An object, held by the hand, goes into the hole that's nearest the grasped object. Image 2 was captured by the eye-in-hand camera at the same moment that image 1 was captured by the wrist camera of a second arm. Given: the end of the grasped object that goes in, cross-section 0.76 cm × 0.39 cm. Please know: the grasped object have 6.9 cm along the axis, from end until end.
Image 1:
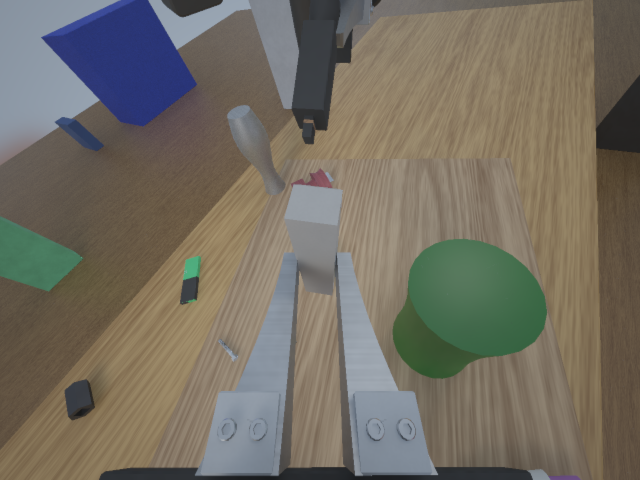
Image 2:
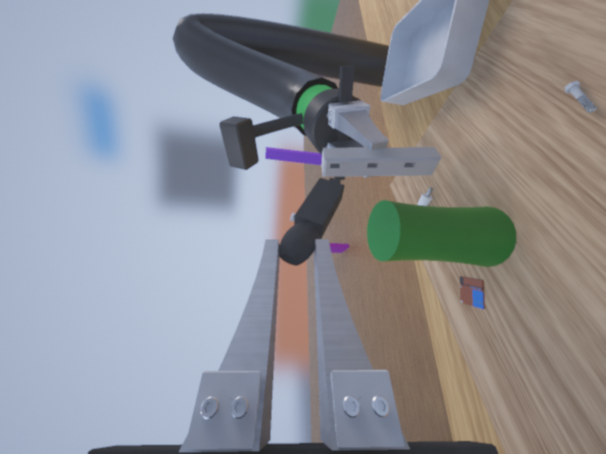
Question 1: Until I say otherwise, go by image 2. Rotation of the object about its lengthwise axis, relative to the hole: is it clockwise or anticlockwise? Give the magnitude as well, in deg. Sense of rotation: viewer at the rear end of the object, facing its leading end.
clockwise, 1°

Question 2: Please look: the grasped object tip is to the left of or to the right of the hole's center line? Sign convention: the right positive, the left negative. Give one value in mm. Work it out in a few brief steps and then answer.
Leading end at (335, 181), hole at (335, 165)
Gap along the axis ≈ 27.0 mm
Pushed straight in, it lands at (331, 158)
Its miss has a component of 2.4 px to the left
Scale that way ≈ 1.32 px/mm
Offset = 2.4 / 1.32 = 1.8 mm
=> -1.8

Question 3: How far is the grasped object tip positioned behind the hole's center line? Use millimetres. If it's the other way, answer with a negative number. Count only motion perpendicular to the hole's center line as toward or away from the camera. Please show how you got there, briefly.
Image 2: leading end at (335, 181), hole at (335, 165)
Image 1: leading end at (307, 140), hole at (312, 198)
Let g be the gap along the axis, d the offset away from image 2's camera, and s the offset to the right in image 2
s ≈ -1.8 mm
In image 2 it looks 10.0 mm out along the axis: 0.59 g + 0.81 d + 0.01 s = 10.0
In image 1 it looks 23.3 mm out along the axis: 0.81 g - 0.03 d - 0.58 s = 23.3
Solving: g = 27.2 mm, d = -7.4 mm
=> -7.4

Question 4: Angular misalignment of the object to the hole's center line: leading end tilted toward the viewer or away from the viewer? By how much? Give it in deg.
away, 7°

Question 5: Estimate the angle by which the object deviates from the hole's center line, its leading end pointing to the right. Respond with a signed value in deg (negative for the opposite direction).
25

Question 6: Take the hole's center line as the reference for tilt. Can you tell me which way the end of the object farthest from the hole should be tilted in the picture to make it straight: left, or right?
Right
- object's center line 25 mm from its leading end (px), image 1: (315, 84)
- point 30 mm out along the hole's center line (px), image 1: (324, 143)
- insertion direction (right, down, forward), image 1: [-0.17, 0.87, -0.46]
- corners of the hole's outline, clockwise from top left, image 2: (330, 163), (340, 163), (340, 168), (329, 168)
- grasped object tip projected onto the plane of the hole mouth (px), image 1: (294, 190)

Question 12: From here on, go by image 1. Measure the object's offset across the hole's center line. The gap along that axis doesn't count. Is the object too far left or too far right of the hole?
left

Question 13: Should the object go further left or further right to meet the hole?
right
